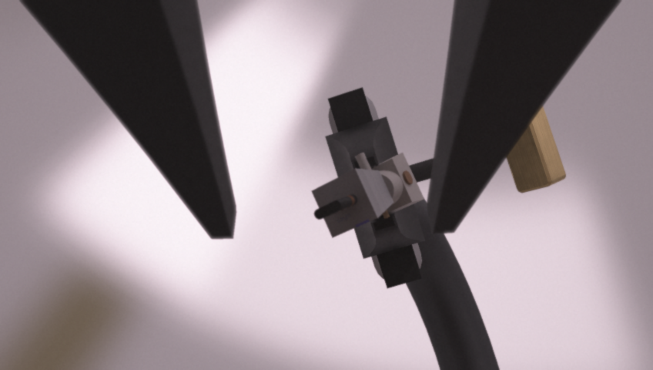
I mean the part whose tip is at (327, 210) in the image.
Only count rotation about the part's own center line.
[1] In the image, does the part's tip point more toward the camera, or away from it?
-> Toward

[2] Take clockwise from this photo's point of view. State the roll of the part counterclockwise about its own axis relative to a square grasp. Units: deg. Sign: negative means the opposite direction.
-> 8

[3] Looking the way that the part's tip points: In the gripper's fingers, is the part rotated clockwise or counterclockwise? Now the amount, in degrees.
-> Clockwise, 8°
